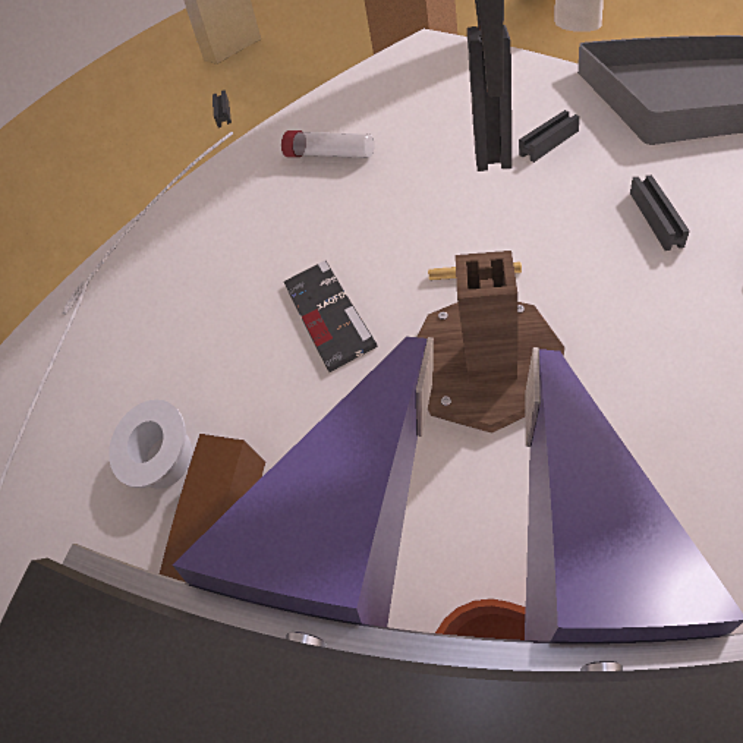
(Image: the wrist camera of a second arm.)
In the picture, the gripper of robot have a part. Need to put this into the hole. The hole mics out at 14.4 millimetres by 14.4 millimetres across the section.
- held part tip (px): (493, 160)
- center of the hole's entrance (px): (485, 273)
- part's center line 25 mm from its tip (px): (491, 109)
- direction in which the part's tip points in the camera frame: [0.03, 0.58, 0.81]
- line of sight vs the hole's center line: 42°
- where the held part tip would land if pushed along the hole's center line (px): (495, 205)
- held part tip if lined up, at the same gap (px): (482, 227)
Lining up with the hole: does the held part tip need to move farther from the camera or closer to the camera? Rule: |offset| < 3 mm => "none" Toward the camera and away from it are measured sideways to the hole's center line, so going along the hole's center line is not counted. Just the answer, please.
closer
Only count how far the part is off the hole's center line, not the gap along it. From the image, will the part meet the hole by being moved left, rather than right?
Yes
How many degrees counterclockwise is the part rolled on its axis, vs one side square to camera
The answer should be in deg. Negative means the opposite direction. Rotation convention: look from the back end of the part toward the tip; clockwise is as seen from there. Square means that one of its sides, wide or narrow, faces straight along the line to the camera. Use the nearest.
4
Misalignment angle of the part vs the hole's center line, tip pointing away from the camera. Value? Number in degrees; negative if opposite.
2
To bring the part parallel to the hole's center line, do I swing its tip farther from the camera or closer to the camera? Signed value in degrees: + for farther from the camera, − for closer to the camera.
-2
